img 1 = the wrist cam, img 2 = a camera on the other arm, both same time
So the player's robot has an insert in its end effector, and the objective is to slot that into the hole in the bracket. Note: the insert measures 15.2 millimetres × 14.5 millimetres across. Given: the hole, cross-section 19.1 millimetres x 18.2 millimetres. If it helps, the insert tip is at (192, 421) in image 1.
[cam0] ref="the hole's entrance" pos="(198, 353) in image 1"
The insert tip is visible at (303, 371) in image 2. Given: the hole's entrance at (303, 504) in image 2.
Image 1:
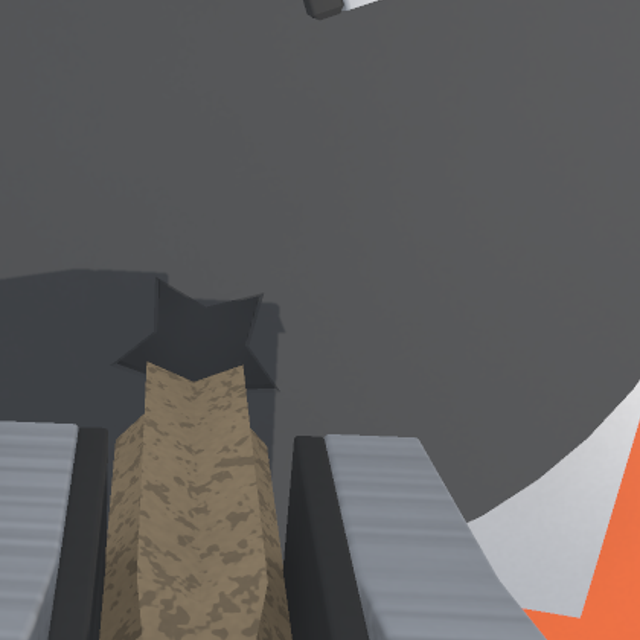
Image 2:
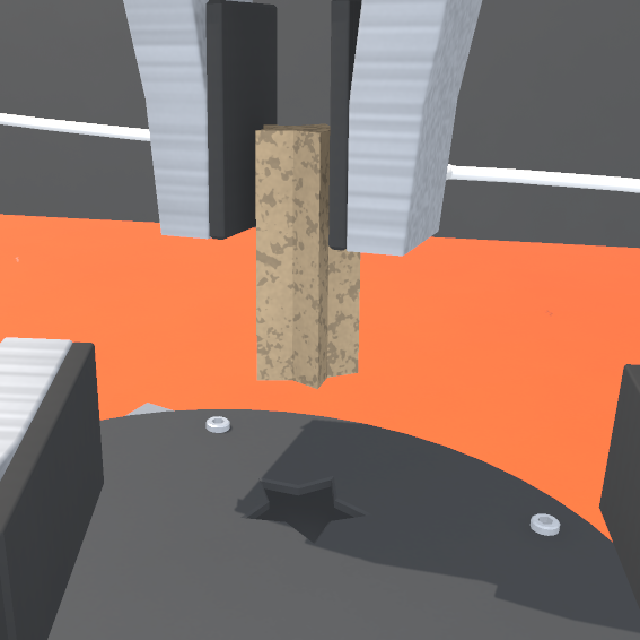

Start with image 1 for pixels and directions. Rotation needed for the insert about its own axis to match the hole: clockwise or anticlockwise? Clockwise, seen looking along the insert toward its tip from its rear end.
clockwise

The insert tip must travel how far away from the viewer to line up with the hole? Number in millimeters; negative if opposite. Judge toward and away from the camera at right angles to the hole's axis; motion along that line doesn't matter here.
2.3

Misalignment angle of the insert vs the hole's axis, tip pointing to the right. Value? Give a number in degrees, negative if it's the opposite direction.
-4

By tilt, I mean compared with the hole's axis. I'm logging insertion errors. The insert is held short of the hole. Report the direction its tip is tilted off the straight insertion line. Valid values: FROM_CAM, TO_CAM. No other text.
TO_CAM

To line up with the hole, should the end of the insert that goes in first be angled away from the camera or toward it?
away
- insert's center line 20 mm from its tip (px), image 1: (195, 533)
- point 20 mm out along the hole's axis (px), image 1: (189, 426)
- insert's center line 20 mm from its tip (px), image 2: (304, 238)
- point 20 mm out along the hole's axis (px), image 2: (310, 387)
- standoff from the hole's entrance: 23.4 mm
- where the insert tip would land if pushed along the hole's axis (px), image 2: (296, 511)
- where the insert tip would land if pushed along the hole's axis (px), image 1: (202, 335)

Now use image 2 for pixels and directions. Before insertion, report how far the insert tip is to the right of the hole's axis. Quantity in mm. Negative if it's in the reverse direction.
-1.2

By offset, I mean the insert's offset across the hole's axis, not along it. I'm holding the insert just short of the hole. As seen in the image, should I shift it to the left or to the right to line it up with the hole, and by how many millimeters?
To the right, 1.2 mm

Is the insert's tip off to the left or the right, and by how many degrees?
The right, 3°

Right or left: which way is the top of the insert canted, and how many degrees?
Left, 3 degrees
